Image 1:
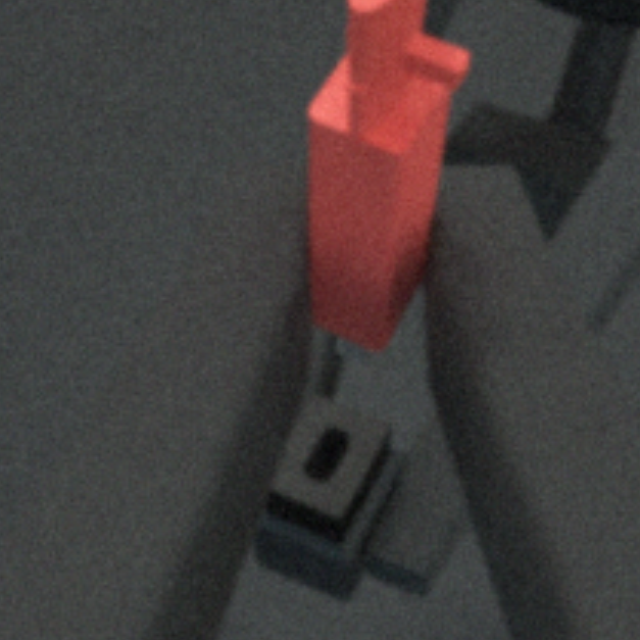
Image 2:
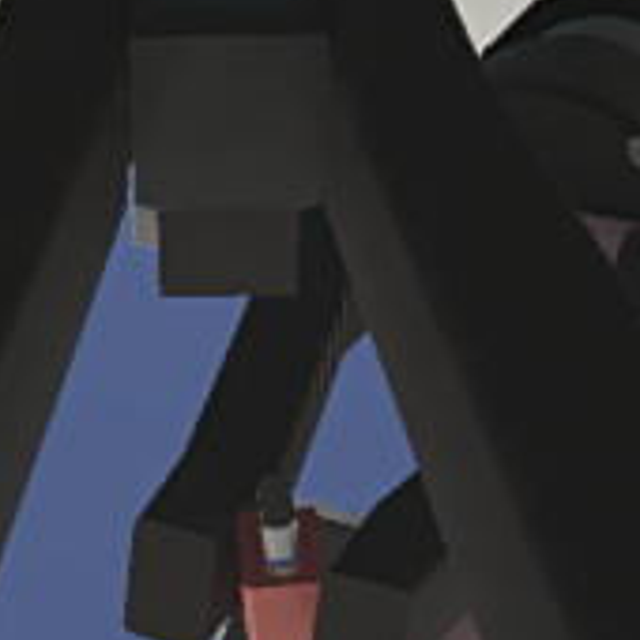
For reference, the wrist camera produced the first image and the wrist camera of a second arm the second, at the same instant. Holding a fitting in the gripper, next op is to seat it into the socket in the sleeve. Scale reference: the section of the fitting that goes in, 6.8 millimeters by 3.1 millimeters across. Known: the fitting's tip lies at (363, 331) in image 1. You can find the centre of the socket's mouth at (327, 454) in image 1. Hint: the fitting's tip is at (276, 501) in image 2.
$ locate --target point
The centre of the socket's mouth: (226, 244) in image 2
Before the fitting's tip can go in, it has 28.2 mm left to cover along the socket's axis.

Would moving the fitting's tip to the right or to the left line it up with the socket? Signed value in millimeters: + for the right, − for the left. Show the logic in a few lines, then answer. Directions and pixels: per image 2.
Tip at (276, 501), socket at (226, 244)
Gap along the axis ≈ 28.2 mm
Pushed straight in, it lands at (281, 246)
Its miss has a component of 55.6 px to the right
Scale that way ≈ 12.85 px/mm
Offset = 55.6 / 12.85 = 4.3 mm
Answer: -4.3
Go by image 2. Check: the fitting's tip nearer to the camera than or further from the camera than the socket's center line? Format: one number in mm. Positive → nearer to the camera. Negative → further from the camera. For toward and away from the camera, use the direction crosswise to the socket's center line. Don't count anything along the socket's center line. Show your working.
Image 2: tip at (276, 501), socket at (226, 244)
Image 1: tip at (363, 331), socket at (327, 454)
Let g be the gap along the axis, d the offset away from image 2's camera, and s the offset to the right in image 2
s ≈ 4.3 mm
In image 2 it looks 23.4 mm out along the axis: 0.82 g - 0.57 d + 0.01 s = 23.4
In image 1 it looks 11.8 mm out along the axis: 0.47 g - 0.79 d - 0.39 s = 11.8
Solving: g = 28.3 mm, d = -0.2 mm
Answer: 0.2
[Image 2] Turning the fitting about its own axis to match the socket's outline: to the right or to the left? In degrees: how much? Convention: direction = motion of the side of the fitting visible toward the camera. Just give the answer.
Left, 1°
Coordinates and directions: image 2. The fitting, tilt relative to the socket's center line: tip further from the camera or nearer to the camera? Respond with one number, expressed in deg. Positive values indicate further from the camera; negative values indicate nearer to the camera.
-5
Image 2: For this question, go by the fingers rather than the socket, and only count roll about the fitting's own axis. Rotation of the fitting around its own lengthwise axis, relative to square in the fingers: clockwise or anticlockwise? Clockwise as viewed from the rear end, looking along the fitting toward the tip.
Clockwise
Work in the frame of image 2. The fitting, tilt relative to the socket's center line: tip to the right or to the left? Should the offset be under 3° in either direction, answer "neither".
Left
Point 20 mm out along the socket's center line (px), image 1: (323, 364)
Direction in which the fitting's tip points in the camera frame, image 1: [-0.04, 0.66, 0.75]
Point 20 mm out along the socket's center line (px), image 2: (226, 431)
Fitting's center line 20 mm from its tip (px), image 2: (287, 626)
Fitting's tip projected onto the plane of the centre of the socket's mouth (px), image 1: (362, 464)
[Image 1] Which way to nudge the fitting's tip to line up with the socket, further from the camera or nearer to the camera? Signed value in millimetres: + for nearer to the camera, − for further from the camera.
-1.5
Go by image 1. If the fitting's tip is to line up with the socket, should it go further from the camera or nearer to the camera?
Further
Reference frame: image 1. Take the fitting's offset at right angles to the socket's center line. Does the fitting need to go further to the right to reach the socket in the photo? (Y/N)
N
